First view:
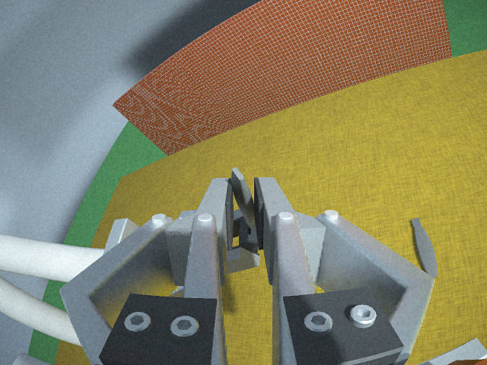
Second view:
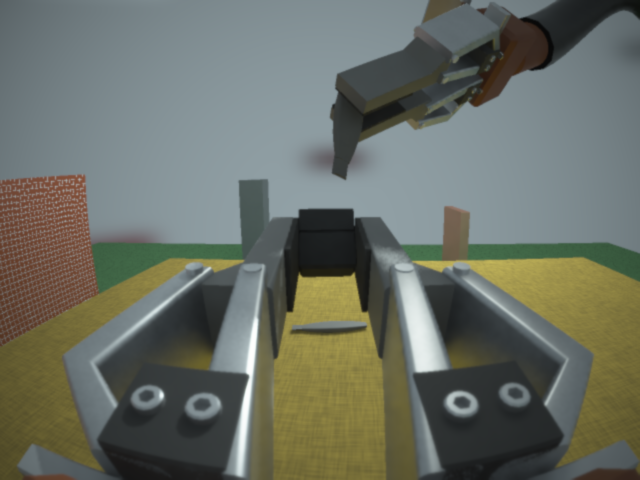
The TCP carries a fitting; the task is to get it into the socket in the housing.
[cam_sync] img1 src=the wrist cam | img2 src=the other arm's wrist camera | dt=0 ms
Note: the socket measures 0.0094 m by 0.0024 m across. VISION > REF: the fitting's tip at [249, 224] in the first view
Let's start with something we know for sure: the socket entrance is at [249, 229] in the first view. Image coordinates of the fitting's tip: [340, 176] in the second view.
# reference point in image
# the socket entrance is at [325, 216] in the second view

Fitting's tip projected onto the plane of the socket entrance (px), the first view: [249, 237]
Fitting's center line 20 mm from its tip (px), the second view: [345, 139]

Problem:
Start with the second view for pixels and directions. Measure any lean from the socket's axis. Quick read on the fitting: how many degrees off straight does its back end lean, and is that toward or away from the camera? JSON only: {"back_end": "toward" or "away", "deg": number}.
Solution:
{"back_end": "toward", "deg": 4}

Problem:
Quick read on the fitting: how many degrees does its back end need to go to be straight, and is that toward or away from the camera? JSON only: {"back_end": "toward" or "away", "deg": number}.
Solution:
{"back_end": "away", "deg": 4}
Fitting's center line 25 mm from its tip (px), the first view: [246, 209]

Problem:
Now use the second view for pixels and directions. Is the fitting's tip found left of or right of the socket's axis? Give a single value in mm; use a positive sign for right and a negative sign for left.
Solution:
7

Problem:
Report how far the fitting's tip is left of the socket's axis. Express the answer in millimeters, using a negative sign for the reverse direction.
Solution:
-7
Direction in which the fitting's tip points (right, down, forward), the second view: [-0.14, 0.94, -0.31]
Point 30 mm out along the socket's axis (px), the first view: [249, 207]

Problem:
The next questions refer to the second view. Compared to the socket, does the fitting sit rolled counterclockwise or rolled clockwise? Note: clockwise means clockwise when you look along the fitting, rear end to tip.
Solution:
Counterclockwise
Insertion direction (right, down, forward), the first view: [0.00, 0.64, 0.77]
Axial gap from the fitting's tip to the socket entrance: 20 mm
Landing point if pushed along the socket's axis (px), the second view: [342, 216]

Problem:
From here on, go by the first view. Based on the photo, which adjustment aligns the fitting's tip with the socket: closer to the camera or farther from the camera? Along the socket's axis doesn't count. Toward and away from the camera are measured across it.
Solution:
Farther

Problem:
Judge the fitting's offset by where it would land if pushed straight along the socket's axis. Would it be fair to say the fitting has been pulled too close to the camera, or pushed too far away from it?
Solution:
pulled

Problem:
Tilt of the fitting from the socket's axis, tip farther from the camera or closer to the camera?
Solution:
Farther

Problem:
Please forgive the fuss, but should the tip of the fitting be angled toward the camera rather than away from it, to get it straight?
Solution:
Yes

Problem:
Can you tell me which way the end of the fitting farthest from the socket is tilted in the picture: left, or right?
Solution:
Left

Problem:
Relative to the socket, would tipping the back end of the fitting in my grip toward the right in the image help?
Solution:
Yes
